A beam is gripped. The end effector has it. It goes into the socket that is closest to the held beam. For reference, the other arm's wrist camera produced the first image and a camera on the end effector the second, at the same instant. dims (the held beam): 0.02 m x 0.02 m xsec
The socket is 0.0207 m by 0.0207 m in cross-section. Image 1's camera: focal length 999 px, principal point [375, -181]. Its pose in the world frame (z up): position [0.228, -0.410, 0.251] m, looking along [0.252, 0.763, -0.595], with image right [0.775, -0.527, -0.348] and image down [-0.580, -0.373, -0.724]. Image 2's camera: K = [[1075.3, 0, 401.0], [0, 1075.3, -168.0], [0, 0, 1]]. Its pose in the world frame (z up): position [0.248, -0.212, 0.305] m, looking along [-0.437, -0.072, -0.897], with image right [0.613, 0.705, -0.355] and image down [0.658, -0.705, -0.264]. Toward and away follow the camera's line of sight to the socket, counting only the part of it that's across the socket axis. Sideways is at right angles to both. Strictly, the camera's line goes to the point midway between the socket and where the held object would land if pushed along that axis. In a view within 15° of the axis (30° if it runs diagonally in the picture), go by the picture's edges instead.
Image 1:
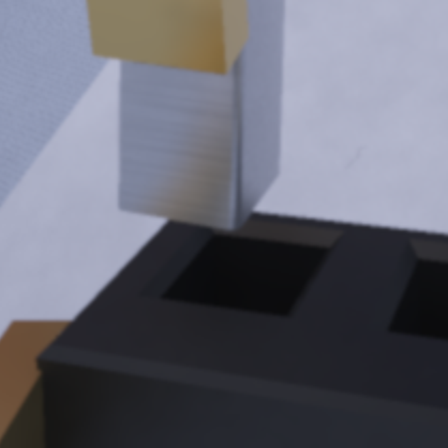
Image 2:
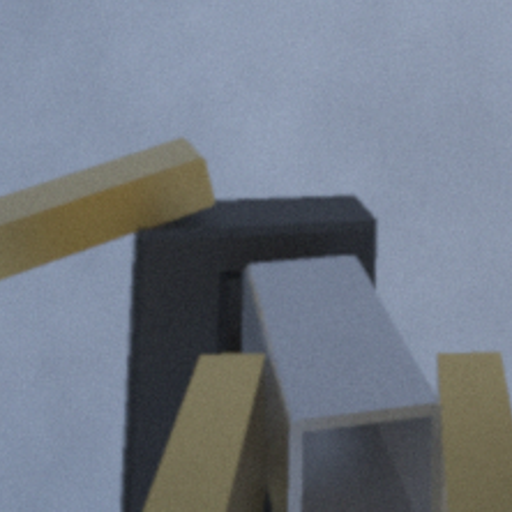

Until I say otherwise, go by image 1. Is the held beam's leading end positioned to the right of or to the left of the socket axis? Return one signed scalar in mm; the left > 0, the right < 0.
6
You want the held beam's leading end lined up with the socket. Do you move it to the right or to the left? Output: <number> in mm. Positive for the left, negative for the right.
-6
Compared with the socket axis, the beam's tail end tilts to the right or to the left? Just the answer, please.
Right
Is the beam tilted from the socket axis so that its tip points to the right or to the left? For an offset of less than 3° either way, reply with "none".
Left
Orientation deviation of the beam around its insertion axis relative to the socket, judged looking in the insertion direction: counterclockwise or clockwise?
counterclockwise
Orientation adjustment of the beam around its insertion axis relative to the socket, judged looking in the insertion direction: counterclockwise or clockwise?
clockwise
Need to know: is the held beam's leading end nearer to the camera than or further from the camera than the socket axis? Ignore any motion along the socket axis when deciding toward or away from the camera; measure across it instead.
Further
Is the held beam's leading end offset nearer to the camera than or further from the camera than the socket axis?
Further
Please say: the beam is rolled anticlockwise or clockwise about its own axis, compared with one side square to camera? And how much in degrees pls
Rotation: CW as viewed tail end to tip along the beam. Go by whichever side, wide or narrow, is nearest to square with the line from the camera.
Clockwise, 23°
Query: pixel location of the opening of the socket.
[246, 261]
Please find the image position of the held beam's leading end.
[202, 189]
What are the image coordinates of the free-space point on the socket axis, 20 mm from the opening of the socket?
[240, 140]
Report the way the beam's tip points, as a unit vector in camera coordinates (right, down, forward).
[-0.04, 0.99, 0.12]
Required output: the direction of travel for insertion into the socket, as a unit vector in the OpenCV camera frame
[0.03, 0.99, 0.10]
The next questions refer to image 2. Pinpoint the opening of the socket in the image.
[285, 338]
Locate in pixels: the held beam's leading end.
[301, 318]
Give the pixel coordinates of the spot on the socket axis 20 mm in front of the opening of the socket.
[304, 384]
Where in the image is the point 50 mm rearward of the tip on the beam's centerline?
[366, 488]
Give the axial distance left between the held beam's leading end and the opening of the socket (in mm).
11 mm
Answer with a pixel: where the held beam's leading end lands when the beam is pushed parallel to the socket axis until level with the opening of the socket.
[290, 296]
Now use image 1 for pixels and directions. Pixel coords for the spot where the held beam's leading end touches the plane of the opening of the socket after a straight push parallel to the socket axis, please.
[205, 253]
